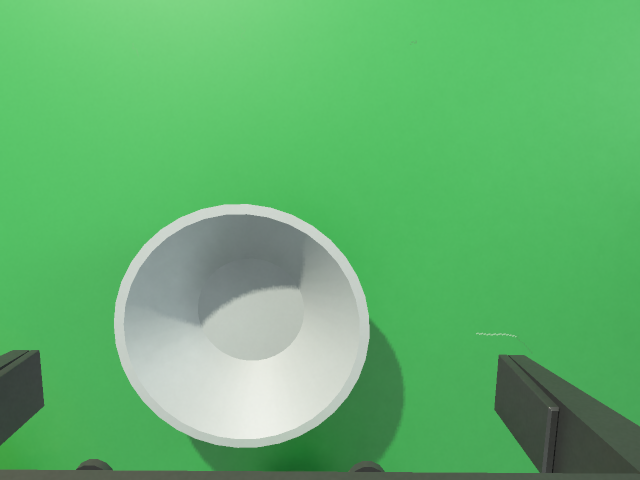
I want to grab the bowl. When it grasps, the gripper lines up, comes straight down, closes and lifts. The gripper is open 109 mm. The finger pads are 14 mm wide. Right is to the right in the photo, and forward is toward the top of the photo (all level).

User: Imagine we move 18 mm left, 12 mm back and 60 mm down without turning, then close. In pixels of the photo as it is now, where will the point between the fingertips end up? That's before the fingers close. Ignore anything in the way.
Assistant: [236, 336]

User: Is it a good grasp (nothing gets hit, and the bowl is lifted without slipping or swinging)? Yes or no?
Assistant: Yes
